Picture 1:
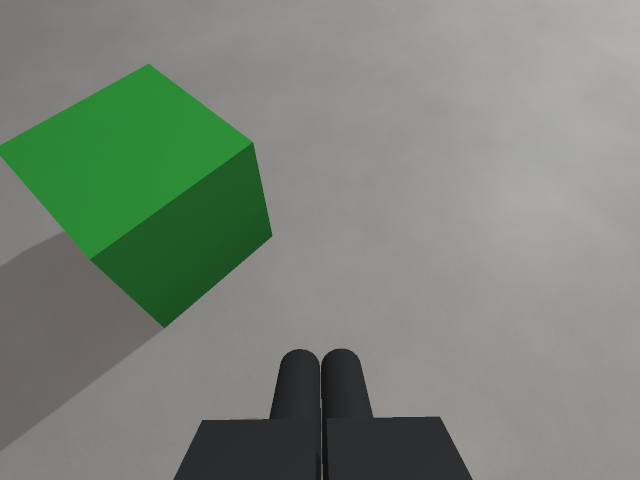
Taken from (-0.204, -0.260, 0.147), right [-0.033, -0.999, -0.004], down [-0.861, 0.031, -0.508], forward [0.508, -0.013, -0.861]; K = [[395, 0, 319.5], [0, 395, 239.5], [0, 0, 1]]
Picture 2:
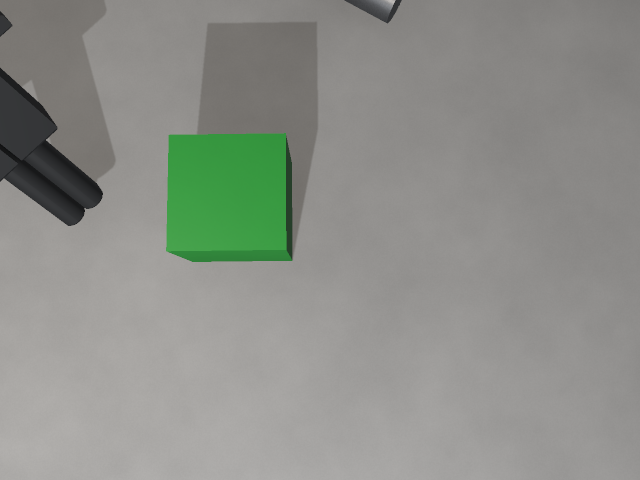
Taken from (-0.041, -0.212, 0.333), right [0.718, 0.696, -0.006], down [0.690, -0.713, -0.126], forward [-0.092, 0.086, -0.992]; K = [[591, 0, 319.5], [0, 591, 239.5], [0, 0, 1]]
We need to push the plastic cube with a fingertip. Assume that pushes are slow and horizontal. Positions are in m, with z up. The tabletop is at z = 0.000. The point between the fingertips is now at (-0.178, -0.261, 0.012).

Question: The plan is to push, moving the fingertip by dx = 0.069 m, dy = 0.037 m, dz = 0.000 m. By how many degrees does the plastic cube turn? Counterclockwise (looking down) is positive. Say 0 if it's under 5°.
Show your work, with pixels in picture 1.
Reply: The push goes from (320, 380) to (226, 211).
In picture 1, it goes mostly up.
The center of mass is at (156, 199). Projected to the push's height, it's at (171, 223).
The push's line passes right of the center of mass.
Pushing up, right of the center of mass, turns it counterclockwise.
Answer: 18

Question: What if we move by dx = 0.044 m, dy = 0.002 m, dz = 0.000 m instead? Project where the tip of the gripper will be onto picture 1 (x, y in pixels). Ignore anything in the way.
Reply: (311, 262)
